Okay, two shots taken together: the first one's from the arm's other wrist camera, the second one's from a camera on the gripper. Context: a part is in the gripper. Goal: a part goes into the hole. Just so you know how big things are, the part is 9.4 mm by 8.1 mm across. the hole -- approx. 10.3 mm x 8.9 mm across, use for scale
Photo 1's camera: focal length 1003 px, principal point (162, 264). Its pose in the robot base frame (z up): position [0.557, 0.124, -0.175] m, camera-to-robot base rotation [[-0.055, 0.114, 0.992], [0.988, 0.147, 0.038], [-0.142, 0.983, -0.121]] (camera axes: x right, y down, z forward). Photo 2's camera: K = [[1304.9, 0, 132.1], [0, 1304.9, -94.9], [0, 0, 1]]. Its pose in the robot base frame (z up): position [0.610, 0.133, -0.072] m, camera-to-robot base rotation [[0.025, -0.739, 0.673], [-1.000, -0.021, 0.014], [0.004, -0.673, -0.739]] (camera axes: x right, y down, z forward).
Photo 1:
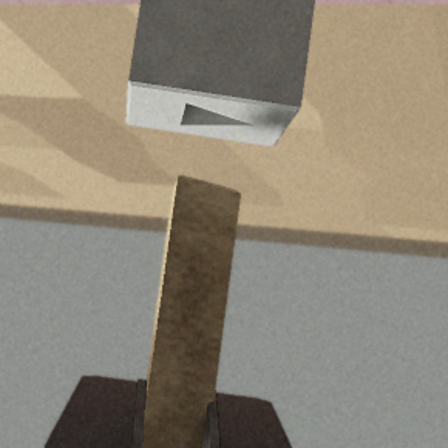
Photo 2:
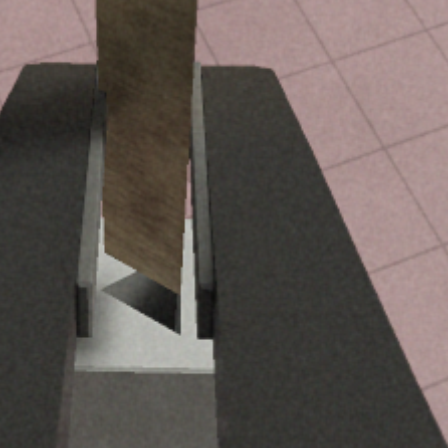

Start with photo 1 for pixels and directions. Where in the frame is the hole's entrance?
(207, 118)
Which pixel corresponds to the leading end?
(197, 183)
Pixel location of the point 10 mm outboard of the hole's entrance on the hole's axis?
(195, 197)
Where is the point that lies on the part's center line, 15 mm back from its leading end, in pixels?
(181, 305)
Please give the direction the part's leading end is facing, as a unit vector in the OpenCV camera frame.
[0.14, -0.98, 0.12]
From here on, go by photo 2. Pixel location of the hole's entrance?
(153, 290)
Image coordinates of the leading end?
(154, 255)
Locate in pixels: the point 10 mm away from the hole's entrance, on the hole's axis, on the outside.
(155, 247)
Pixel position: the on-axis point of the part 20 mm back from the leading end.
(157, 156)
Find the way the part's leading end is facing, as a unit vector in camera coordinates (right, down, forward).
[0.00, 0.67, 0.74]
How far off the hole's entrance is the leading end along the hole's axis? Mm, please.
8.3 mm
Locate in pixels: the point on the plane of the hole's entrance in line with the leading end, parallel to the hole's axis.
(153, 290)
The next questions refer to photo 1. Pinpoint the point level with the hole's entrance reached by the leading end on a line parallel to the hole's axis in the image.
(207, 118)
